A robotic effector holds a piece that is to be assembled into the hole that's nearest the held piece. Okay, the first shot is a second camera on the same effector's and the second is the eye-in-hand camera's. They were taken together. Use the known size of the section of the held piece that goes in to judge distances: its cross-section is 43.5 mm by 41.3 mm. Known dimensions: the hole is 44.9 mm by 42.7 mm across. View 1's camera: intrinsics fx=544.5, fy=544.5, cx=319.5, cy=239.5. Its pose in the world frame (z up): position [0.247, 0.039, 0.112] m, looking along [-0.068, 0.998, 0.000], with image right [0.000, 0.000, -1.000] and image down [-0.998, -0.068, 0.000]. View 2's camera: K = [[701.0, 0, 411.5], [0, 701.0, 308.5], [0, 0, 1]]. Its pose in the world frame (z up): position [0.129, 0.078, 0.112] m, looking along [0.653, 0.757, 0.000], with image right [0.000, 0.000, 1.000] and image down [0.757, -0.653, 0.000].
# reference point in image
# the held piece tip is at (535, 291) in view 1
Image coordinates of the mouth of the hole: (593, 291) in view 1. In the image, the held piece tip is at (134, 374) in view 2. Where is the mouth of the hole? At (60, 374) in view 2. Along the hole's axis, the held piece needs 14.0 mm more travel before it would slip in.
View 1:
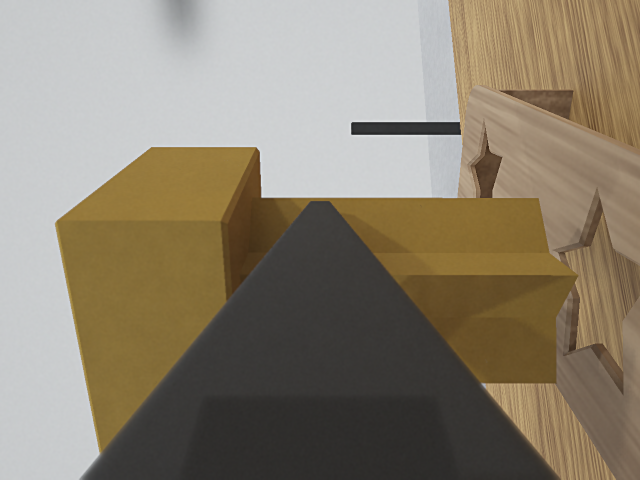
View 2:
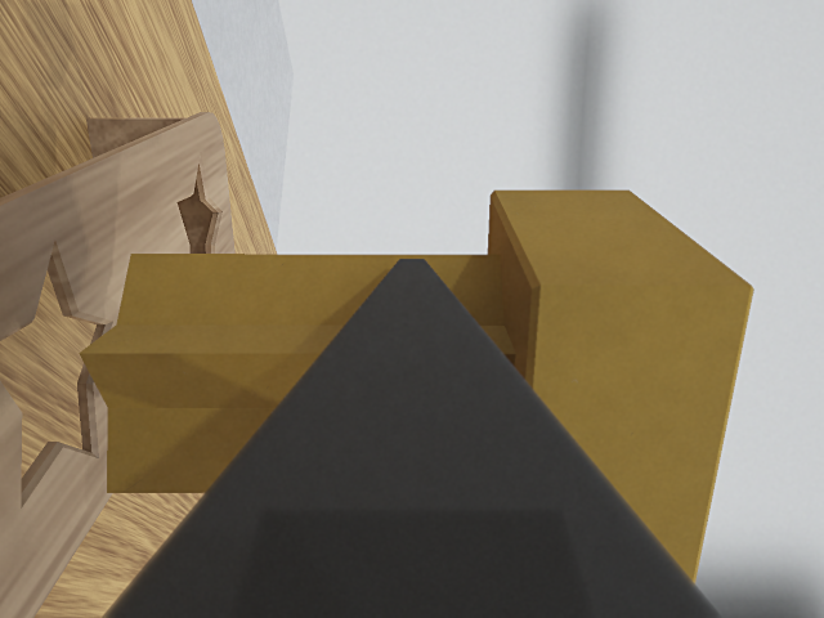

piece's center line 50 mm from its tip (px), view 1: (331, 291)
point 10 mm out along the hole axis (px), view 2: (112, 374)
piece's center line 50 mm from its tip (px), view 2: (397, 374)
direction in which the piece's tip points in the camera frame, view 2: [-1.00, 0.00, 0.00]
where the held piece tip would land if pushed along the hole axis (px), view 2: (60, 374)
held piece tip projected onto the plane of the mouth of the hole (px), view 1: (592, 291)
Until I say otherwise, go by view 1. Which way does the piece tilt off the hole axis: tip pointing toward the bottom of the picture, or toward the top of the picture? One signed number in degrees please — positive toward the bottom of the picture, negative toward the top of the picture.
0
